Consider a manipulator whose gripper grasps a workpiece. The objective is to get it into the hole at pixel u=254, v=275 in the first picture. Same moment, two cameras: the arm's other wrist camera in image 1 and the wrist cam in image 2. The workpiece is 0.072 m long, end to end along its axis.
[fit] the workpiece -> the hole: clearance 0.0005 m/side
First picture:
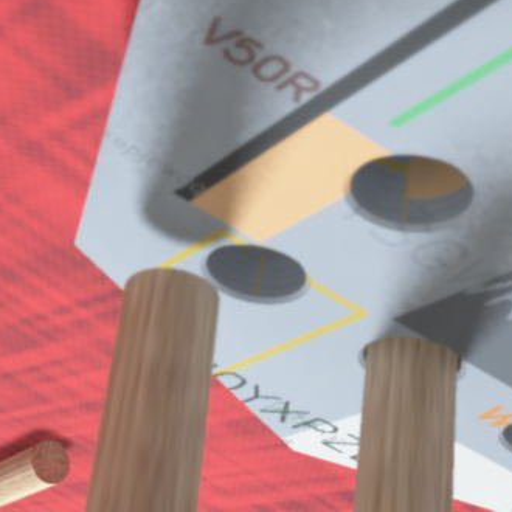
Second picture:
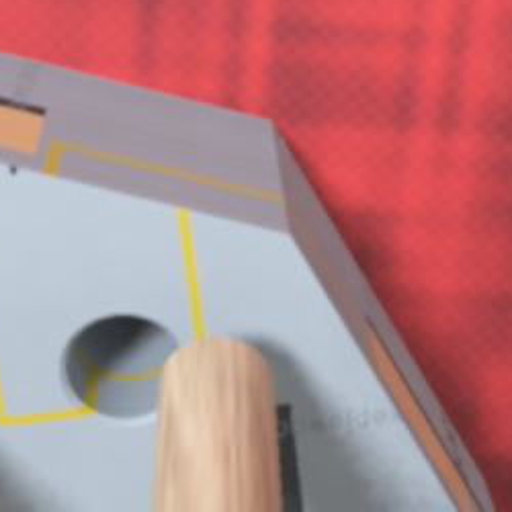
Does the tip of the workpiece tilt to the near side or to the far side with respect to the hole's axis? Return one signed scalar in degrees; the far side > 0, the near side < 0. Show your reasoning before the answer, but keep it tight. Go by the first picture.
If it were straight, the workpiece would be seen about 61° from end-on
It's seen about 58° from end-on
Its back end leans 61 - 58 = 3° to the near side, so its tip points to the far side
=> +3

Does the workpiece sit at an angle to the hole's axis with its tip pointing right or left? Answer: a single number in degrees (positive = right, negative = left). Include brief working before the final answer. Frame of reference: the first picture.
Tip at (171, 295)
20 mm back along its center line: (145, 478)
If it were straight, that would be at (129, 479)
The difference has a component of 15.2 px right
At about 10.83 px/mm, that's 15.2 / 10.83 = 1.4 mm
Its back end leans asin(1.4 / 20) = 4° that way, so its tip points left
=> -4

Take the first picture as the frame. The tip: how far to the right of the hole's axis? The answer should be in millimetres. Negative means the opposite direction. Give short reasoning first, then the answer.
Tip at (171, 295), hole at (254, 275)
Gap along the axis ≈ 6.4 mm
Pushed straight in, it lands at (183, 244)
Its miss has a component of 76.3 px left
Scale that way ≈ 9.22 px/mm
Offset = 76.3 / 9.22 = 8.3 mm
=> -8.3

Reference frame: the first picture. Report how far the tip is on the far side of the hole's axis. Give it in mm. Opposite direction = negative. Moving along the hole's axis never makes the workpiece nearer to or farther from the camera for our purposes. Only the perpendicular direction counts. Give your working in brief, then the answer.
The first picture: tip at (171, 295), hole at (254, 275)
The second picture: tip at (216, 384), hole at (124, 370)
Let g be the gap along the axis, d the offset away from the first picture's camera, and s the offset to the right in the first picture
s ≈ -8.3 mm
In the first picture it looks 3.7 mm out along the axis: 0.86 g + 0.52 d + 0.02 s = 3.7
In the second picture it looks 0.6 mm out along the axis: 0.53 g - 0.62 d + 0.58 s = 0.6
Solving: g = 6.4 mm, d = -3.2 mm
=> -3.2

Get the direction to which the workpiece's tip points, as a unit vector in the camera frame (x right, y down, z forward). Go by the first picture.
[0.17, -0.74, 0.65]

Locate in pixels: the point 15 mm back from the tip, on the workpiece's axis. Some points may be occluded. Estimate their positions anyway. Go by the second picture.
(216, 506)

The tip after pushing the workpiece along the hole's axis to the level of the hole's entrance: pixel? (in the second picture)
(215, 345)

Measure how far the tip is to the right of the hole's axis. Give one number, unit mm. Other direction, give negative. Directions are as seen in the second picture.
+8.4

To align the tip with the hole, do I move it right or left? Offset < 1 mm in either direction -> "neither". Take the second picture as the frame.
left
